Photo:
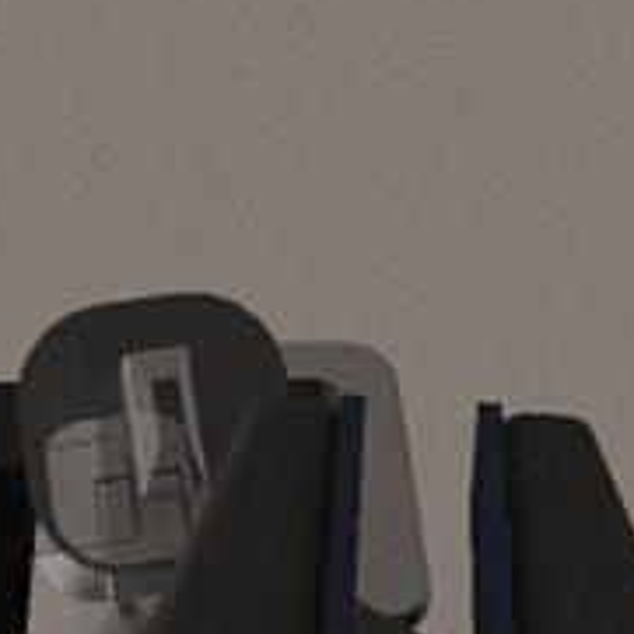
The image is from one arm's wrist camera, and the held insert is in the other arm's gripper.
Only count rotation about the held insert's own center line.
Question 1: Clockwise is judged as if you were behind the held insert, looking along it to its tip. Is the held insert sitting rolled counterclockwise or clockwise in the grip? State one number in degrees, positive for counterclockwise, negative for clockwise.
-7
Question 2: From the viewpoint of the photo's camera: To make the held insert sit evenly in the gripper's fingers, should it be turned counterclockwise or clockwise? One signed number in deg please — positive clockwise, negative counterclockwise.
+7
